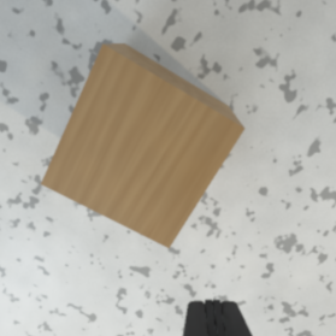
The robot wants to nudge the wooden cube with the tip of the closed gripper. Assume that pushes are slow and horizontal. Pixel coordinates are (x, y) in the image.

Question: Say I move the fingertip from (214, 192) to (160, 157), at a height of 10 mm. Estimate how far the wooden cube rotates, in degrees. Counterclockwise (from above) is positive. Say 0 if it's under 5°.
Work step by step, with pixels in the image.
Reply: In the image, it goes mostly left.
The center of mass is at (145, 140). Projected to the push's height, it's at (148, 131).
The push's line passes below the center of mass.
Pushing left, below the center of mass, turns it clockwise.
Answer: -13
